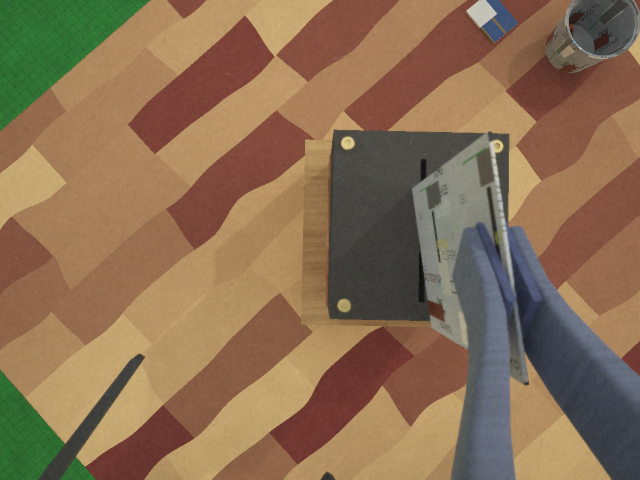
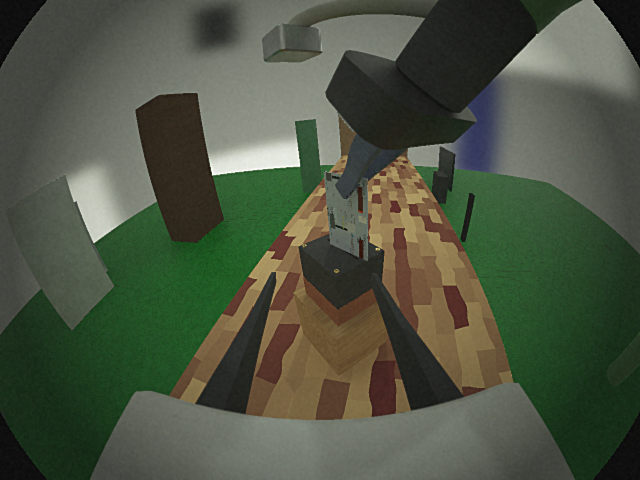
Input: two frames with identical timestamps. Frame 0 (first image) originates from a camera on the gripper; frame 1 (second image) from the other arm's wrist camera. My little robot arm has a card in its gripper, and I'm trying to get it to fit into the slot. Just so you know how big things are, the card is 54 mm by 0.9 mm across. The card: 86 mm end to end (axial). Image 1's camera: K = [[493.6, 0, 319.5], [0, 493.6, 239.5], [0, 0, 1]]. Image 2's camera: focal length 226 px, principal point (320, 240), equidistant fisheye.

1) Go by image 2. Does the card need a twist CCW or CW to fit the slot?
It needs a 9° twist CW.
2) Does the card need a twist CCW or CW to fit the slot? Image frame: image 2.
It needs a 9° twist CW.
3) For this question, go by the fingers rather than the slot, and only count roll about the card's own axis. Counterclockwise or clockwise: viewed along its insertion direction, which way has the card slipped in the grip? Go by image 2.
It has slipped counterclockwise in the grip.
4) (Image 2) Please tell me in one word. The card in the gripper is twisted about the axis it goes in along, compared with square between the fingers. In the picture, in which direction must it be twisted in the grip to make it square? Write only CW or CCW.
CW
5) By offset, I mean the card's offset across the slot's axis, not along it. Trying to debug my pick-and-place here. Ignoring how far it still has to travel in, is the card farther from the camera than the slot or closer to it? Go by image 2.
Closer
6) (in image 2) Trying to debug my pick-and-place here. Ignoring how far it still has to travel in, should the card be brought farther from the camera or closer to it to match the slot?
Farther
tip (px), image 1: (422, 257)
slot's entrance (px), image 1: (422, 230)
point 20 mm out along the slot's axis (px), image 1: (434, 227)
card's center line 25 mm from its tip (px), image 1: (438, 257)
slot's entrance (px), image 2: (341, 248)
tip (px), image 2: (347, 251)
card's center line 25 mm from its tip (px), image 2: (346, 231)
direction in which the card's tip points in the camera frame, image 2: [0.10, 0.86, 0.50]
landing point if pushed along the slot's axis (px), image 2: (347, 252)
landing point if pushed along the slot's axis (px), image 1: (422, 257)
